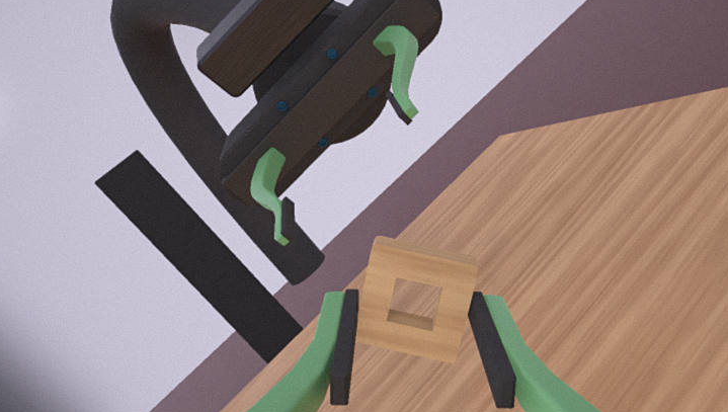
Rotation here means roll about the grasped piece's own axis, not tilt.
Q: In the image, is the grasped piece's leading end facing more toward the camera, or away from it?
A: away

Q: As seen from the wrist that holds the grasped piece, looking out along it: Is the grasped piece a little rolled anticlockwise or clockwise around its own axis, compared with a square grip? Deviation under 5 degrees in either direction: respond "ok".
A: clockwise

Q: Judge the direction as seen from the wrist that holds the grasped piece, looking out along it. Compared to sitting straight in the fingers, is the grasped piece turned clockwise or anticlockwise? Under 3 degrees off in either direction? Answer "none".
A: clockwise

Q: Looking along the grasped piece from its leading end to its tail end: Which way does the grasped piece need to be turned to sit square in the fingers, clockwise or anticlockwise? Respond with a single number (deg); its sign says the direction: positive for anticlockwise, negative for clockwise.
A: -10
